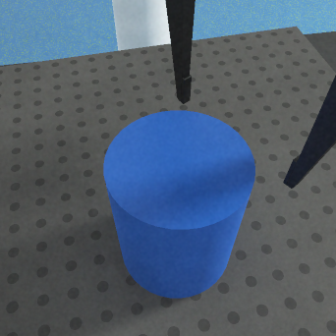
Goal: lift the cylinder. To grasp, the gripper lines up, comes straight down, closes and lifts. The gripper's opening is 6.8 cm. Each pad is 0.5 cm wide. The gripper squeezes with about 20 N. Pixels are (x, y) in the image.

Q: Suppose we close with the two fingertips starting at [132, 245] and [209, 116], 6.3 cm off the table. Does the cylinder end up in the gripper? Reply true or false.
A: true
